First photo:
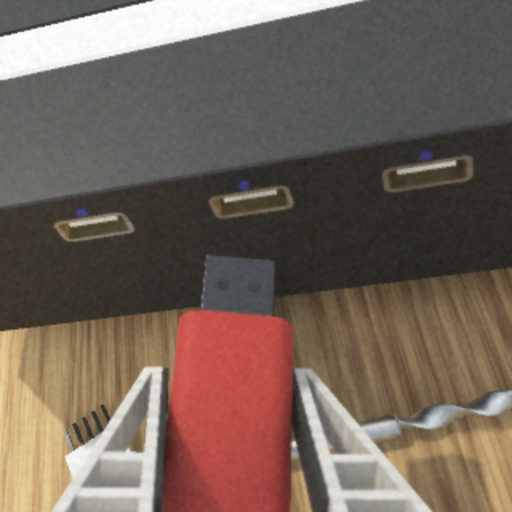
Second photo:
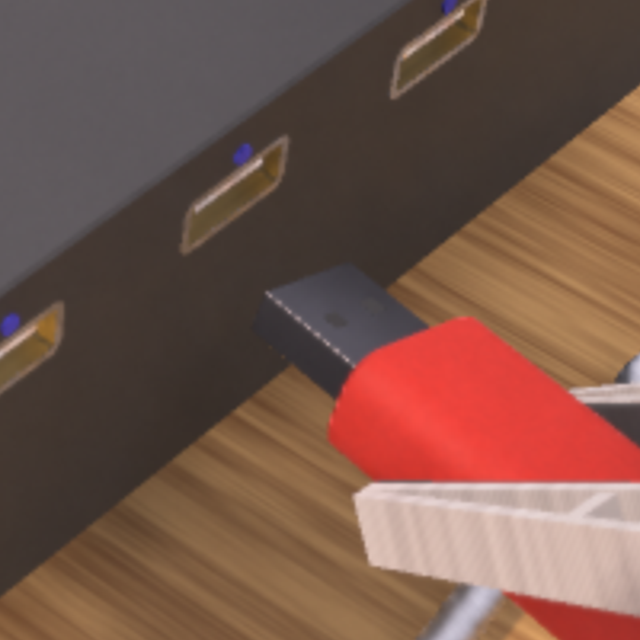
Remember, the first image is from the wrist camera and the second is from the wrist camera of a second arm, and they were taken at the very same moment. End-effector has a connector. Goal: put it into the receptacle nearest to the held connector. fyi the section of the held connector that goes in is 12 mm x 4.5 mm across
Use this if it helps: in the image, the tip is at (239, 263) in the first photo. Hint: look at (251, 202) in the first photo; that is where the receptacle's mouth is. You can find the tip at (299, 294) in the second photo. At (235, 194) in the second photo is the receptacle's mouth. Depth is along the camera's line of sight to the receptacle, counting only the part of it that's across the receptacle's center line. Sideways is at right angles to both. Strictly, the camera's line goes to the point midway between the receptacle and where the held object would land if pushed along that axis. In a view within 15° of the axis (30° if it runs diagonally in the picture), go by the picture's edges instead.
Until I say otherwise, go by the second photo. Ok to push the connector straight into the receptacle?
Not yet. Tilt the connector's back end 3 degrees toward the top of the picture and 3 degrees further from the camera, pivoting on its tip. Roll it 18 degrees anticlockwise, as seen from its back end. Move the connector 0.40 cm toward the top of the picture. Then push it straight in.
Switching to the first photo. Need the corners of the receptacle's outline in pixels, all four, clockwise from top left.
(212, 199), (283, 188), (289, 205), (220, 215)
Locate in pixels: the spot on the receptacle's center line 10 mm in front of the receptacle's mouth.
(252, 250)
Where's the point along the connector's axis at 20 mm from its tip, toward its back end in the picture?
(232, 372)
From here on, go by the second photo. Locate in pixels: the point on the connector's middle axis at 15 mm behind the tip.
(424, 397)
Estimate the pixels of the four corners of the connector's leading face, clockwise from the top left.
(265, 290), (349, 259), (333, 298), (248, 329)
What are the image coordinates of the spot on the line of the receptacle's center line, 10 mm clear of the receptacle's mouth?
(319, 254)
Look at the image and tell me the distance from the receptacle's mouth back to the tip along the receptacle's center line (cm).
1.06
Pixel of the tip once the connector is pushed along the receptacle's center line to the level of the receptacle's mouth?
(211, 230)
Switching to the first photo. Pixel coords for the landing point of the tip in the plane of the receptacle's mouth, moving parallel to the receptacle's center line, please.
(238, 213)
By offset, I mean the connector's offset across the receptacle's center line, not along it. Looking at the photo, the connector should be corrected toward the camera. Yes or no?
Yes
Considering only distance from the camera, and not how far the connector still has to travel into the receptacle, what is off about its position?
It is too far from the camera
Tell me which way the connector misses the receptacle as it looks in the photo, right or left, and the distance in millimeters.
Left, 2.3 millimeters
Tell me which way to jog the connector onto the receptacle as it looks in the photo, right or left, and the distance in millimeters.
Right, 2.3 millimeters
